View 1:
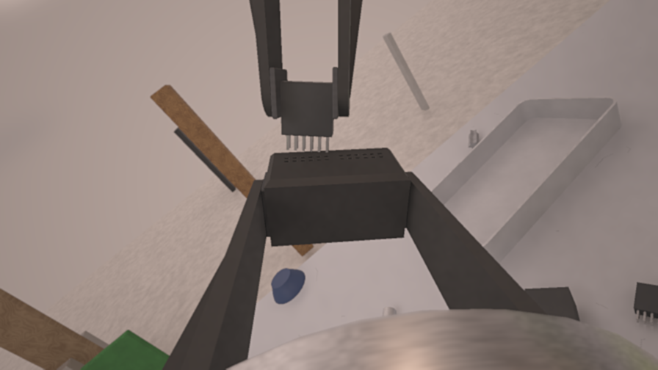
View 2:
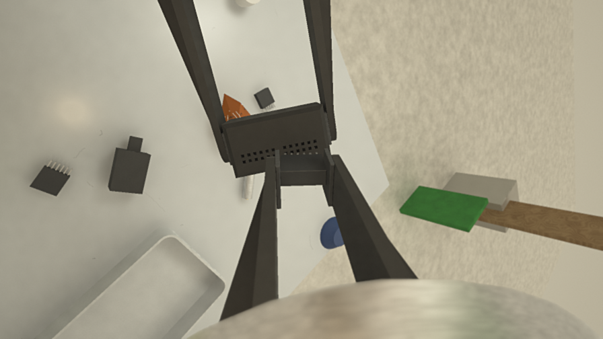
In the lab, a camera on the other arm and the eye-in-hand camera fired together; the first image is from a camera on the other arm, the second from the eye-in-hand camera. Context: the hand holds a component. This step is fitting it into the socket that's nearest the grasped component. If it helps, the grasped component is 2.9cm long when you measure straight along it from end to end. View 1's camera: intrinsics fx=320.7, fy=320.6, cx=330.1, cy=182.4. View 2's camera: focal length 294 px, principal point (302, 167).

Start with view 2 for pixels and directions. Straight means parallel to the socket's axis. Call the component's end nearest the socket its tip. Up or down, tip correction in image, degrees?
Down 8°
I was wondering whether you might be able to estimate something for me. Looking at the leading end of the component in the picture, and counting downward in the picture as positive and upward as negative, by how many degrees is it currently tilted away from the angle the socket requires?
-8°
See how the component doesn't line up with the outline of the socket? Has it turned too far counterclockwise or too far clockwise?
clockwise
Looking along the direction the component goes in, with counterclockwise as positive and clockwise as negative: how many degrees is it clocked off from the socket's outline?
-10°
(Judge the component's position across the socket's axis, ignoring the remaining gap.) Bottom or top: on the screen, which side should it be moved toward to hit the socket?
top
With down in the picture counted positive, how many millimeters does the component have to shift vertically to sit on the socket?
-4.8 mm
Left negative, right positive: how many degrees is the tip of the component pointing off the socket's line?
2°
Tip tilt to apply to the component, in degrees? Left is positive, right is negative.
+2°
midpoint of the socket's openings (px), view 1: (306, 158)
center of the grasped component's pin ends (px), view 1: (307, 149)
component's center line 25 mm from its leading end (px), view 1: (308, 92)
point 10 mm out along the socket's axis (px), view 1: (305, 136)
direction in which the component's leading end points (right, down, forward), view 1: [-0.03, 0.94, 0.35]
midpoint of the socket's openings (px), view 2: (300, 147)
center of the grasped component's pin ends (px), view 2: (300, 156)
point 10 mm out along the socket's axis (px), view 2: (301, 151)
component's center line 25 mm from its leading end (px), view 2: (303, 174)
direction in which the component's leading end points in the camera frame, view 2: [-0.05, -0.39, 0.92]
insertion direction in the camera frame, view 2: [-0.08, -0.27, 0.96]
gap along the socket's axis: 2.1 mm
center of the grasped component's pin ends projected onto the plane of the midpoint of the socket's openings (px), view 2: (300, 155)
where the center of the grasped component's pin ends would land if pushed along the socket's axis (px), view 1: (308, 154)
